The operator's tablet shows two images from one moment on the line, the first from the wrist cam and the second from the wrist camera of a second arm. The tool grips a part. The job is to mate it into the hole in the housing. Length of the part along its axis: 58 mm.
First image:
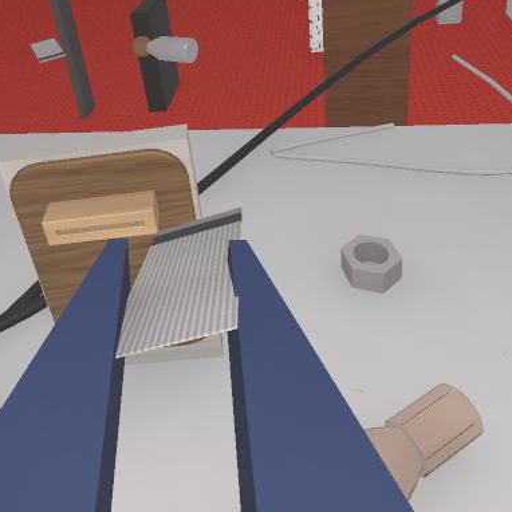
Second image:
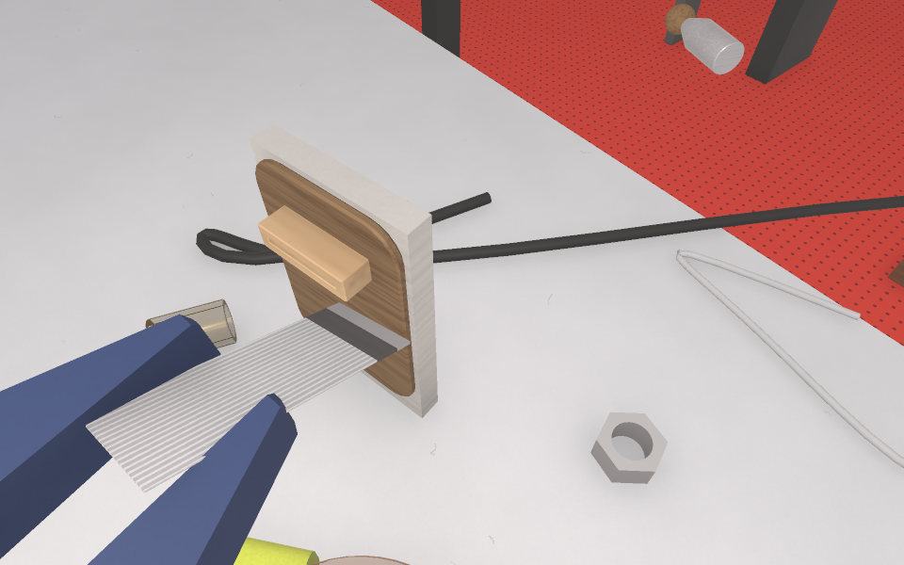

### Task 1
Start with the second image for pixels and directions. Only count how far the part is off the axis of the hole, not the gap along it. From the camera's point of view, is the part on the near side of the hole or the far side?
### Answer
The near side.
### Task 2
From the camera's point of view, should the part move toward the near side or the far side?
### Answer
Toward the far side.
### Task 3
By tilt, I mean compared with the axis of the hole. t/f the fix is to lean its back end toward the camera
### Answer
false
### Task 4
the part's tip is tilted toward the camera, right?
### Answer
no
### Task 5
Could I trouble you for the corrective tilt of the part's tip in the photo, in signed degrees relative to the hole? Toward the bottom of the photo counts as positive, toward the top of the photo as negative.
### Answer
-14°
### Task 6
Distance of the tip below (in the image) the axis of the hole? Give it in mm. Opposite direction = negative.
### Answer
22.2
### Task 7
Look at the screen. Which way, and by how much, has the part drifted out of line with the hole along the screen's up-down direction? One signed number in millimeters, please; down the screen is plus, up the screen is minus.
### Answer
+22.2 mm
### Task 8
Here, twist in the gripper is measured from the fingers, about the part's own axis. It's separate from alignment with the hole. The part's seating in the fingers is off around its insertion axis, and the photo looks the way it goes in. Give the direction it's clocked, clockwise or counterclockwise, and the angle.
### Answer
counterclockwise, 20°
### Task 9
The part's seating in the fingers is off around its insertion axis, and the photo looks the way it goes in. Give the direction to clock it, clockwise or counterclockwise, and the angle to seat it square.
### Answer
clockwise, 20°
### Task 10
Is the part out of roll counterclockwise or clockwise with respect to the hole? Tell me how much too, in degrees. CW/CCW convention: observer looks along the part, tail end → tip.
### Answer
counterclockwise, 12°
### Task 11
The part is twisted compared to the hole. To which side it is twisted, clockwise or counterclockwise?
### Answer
Counterclockwise
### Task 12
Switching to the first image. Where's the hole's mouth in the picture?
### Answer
(99, 228)
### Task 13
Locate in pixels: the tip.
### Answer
(198, 220)
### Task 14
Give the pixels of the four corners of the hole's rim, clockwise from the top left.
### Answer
(55, 231), (143, 221), (144, 226), (56, 236)
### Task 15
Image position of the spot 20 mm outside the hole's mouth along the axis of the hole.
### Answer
(88, 282)
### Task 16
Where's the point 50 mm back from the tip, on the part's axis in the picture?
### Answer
(174, 317)
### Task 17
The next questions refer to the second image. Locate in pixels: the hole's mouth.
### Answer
(300, 262)
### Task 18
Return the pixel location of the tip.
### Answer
(373, 322)
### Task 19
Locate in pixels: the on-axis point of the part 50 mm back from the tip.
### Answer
(160, 427)
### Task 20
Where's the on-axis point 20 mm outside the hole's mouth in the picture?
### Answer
(236, 311)
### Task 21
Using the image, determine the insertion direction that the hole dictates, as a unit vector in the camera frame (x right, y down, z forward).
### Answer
[0.63, -0.60, 0.50]
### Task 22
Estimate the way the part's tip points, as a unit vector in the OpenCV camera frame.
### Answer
[0.64, -0.32, 0.70]
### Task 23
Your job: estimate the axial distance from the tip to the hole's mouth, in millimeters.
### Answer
2.2 mm
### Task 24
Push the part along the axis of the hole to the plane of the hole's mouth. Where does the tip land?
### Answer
(379, 316)
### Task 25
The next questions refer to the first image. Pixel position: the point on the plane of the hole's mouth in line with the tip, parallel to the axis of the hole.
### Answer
(198, 215)
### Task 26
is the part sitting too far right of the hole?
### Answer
yes
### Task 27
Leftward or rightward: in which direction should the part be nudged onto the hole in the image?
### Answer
Leftward
